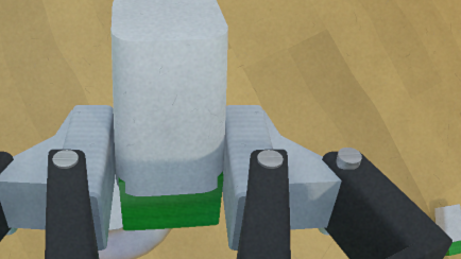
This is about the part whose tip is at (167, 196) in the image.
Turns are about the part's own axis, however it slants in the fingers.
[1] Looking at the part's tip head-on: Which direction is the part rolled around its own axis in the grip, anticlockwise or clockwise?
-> clockwise

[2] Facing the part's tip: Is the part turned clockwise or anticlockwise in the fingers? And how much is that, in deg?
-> 5° clockwise

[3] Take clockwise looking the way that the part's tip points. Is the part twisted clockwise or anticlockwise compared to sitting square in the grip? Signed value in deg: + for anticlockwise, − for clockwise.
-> 5

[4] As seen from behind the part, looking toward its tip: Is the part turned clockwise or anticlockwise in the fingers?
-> anticlockwise
